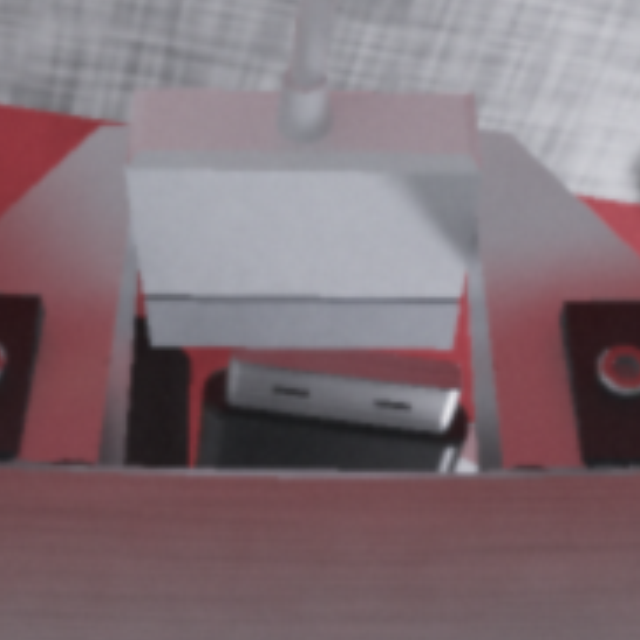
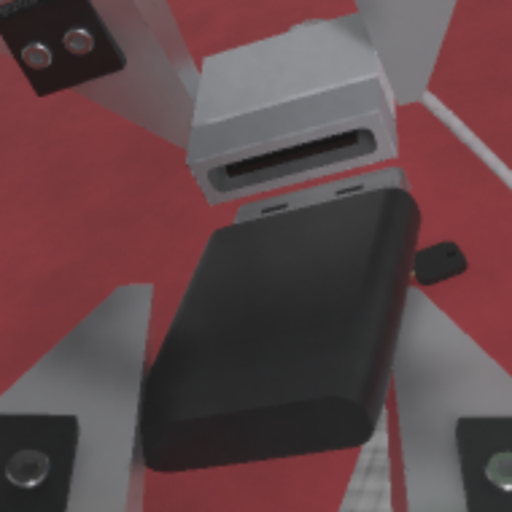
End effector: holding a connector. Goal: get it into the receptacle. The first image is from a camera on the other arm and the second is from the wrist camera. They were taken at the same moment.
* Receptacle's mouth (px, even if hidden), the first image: (302, 311)
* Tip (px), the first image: (348, 361)
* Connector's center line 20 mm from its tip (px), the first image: (324, 460)
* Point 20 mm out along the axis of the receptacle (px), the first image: (301, 399)
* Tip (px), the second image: (322, 198)
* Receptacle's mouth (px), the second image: (291, 160)
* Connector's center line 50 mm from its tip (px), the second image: (244, 435)
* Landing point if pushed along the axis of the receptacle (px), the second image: (323, 152)
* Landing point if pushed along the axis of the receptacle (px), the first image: (351, 311)
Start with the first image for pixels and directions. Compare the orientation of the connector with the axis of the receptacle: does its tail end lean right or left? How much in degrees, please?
Left, 7°
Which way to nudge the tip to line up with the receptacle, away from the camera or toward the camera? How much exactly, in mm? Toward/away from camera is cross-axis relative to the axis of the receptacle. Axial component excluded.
Toward, 0.3 mm
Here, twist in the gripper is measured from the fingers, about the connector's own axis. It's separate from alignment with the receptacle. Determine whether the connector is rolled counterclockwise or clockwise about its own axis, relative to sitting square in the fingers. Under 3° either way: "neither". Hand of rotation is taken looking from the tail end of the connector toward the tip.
Counterclockwise
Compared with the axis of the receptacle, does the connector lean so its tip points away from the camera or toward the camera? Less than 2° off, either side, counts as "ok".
Away
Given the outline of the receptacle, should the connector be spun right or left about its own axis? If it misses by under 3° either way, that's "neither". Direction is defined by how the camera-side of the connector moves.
Right
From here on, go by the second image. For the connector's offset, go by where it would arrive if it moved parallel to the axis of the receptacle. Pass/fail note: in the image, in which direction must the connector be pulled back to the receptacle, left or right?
Left
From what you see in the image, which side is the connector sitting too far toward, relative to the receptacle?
The right
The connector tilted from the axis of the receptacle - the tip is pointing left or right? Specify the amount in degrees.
Right, 10°
